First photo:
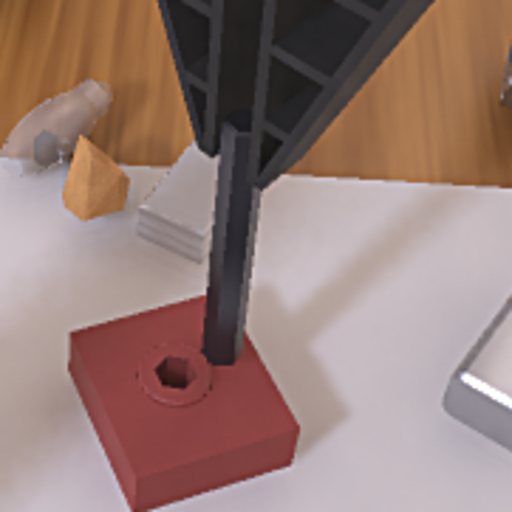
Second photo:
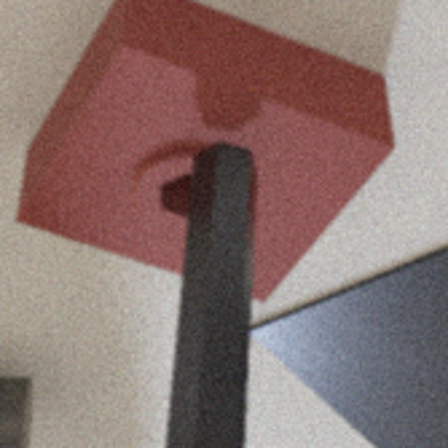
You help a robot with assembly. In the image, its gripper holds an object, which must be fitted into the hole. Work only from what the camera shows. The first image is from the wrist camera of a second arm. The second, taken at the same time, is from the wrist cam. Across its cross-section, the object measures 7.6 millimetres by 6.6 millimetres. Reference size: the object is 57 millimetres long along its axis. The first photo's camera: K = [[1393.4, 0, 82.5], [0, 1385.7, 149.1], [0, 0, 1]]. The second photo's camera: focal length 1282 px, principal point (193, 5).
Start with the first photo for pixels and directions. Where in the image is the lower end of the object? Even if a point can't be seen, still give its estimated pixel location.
(221, 354)

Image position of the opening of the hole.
(175, 372)

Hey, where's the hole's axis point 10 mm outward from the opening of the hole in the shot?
(179, 339)

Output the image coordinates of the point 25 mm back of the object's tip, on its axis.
(231, 261)

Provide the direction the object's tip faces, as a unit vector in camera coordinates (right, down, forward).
[0.00, 0.75, 0.66]

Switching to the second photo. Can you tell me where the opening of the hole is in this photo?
(189, 196)

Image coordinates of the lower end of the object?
(226, 161)

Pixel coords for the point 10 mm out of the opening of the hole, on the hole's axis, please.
(188, 263)

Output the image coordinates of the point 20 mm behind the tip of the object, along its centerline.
(216, 301)

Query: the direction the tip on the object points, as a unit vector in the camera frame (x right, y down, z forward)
[0.07, -0.61, 0.79]

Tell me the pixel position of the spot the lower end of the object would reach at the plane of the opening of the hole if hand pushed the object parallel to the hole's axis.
(225, 149)

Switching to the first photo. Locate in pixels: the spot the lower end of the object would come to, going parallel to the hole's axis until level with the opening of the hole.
(220, 360)

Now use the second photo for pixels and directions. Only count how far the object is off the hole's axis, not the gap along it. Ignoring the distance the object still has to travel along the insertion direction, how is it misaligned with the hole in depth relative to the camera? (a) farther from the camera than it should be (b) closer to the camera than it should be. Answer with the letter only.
b

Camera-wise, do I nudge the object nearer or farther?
farther

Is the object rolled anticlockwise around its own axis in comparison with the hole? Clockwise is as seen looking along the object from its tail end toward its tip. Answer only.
Yes

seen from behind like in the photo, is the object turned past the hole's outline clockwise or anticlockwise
anticlockwise

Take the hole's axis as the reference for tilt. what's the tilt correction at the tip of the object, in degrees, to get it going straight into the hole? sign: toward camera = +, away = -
+2°

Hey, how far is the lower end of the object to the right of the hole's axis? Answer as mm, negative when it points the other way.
+4.2

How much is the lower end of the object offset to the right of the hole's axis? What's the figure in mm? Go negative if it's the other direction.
+4.2

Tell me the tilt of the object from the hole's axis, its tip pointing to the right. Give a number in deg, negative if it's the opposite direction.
+3

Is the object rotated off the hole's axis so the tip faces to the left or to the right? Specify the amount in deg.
Right, 3 degrees
